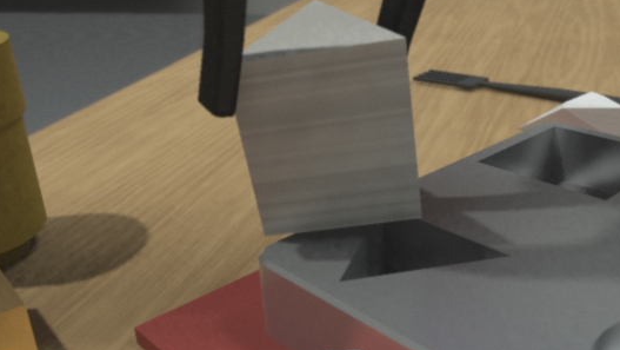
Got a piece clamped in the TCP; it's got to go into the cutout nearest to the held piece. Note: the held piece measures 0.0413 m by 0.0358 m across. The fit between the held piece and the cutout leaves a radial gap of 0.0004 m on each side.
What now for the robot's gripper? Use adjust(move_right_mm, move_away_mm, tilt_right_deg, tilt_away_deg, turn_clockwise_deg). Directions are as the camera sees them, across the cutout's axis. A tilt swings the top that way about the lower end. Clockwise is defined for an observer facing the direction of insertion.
adjust(17.7, -16.5, 5, 9, -13)

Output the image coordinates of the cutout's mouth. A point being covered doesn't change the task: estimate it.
(410, 245)

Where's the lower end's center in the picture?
(341, 201)

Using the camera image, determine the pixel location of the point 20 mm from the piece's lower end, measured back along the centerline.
(331, 138)

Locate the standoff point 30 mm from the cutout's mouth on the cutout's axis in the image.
(410, 133)

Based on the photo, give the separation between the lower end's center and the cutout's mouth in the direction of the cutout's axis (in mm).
5

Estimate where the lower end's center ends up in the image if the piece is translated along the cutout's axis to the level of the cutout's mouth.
(342, 217)

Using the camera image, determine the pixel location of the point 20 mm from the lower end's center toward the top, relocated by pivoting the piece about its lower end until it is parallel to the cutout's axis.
(338, 132)
